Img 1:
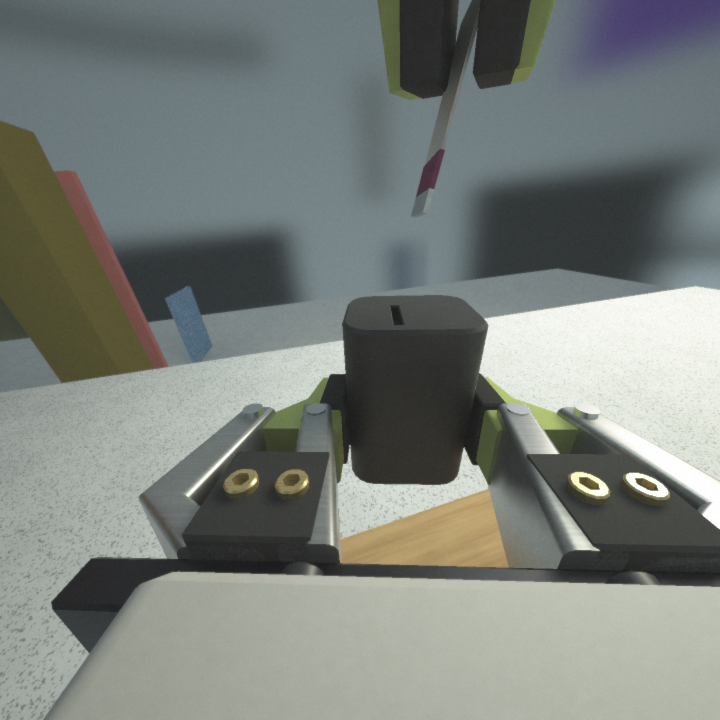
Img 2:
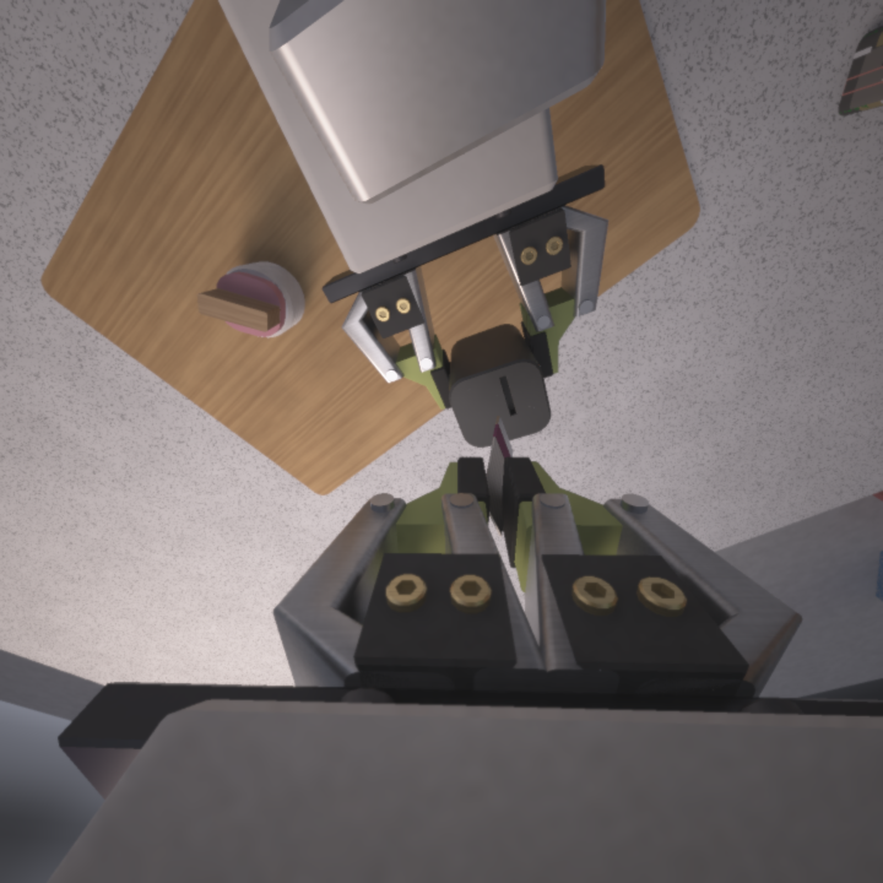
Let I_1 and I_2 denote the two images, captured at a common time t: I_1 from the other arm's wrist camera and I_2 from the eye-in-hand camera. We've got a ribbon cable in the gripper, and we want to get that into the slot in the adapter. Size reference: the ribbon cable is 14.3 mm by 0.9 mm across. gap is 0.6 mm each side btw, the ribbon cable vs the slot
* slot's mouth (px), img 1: [396, 314]
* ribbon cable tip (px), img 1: [418, 215]
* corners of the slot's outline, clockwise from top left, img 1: [390, 305], [398, 305], [403, 324], [393, 324]
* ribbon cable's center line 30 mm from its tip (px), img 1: [470, 16]
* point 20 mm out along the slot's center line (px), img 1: [399, 223]
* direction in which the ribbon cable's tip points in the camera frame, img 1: [-0.21, 0.88, 0.42]
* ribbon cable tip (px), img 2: [505, 434]
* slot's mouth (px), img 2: [508, 396]
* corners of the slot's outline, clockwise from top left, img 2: [500, 378], [506, 376], [516, 413], [510, 415]
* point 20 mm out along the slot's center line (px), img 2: [516, 424]
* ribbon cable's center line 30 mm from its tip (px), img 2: [493, 510]
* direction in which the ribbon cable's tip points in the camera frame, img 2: [0.23, -0.66, 0.72]
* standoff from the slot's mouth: 2.13 cm
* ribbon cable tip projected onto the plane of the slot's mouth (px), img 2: [498, 403]
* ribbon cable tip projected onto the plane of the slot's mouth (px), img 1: [412, 312]
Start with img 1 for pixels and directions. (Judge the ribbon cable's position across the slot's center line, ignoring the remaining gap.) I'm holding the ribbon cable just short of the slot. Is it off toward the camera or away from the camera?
It's off away from the camera.
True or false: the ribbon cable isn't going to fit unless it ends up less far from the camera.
True
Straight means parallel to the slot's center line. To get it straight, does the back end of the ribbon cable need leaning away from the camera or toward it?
Toward the camera
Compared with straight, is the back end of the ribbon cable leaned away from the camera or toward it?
Away from the camera
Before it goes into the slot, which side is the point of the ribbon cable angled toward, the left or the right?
It's angled toward the left.
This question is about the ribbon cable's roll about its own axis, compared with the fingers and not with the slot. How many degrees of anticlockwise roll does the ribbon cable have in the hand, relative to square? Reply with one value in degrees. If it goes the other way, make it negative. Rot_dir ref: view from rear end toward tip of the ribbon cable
22
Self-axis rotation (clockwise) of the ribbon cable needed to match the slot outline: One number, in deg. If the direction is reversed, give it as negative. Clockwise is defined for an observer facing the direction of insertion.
2
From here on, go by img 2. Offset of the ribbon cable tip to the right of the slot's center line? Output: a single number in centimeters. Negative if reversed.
-0.41
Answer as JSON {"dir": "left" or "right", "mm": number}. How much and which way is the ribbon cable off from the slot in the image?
{"dir": "left", "mm": 4.1}
